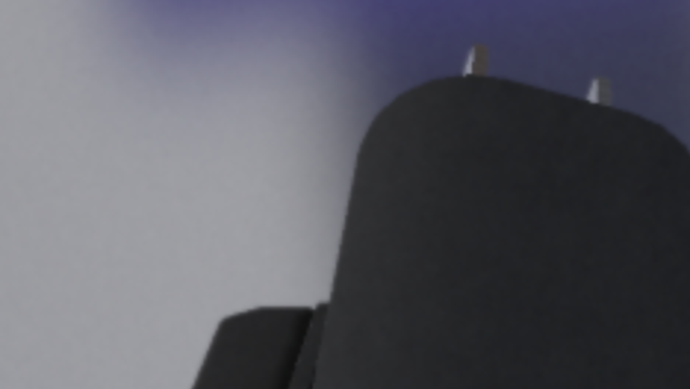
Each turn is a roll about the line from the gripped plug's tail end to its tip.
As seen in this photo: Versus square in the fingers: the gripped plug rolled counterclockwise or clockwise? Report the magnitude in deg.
clockwise, 20°
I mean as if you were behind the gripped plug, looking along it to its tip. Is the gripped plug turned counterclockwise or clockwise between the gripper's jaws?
clockwise
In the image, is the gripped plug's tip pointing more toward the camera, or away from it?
away
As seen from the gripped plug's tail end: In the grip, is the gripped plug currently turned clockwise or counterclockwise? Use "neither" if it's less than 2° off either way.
clockwise
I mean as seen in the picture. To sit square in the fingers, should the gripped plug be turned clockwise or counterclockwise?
counterclockwise
